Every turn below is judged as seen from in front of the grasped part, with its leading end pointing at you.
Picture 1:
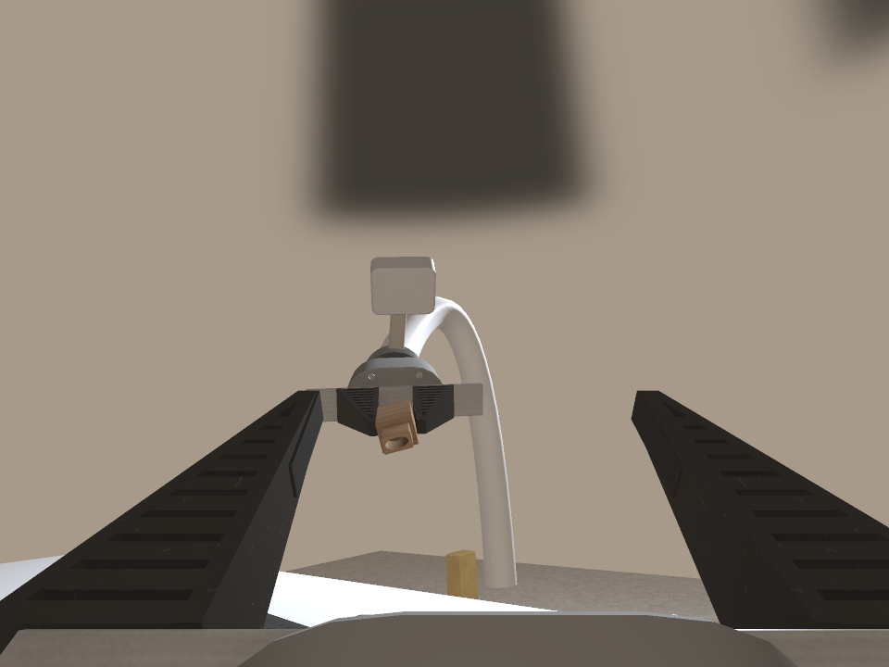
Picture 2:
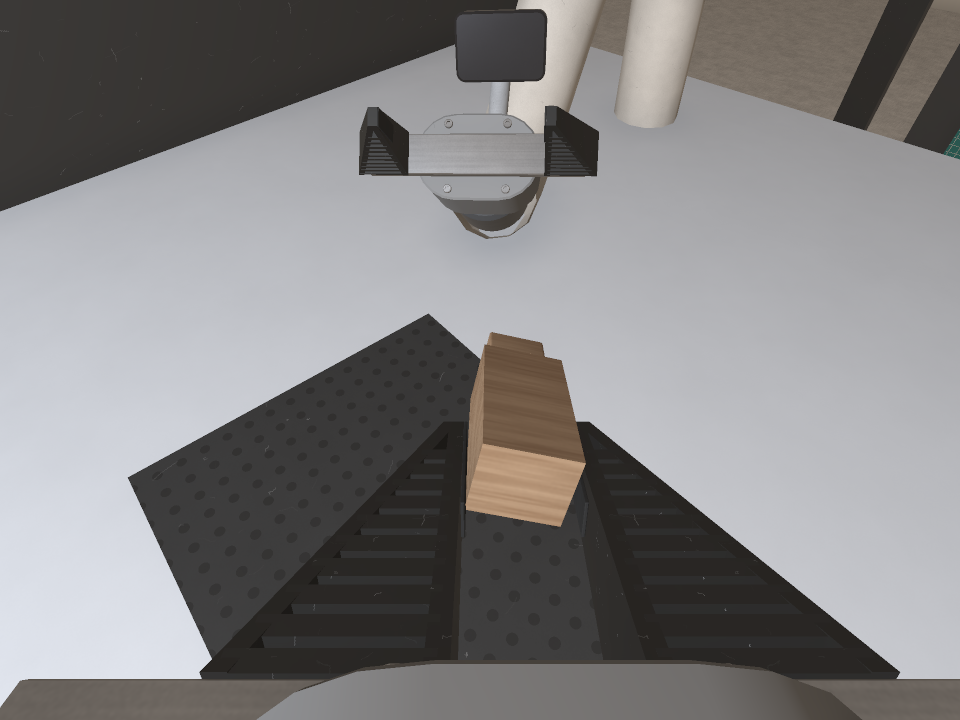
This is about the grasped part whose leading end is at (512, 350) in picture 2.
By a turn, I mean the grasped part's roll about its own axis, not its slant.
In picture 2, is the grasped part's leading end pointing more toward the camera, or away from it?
Away
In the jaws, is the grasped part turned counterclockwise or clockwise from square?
Counterclockwise
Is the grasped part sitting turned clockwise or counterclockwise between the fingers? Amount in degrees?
Counterclockwise, 13 degrees
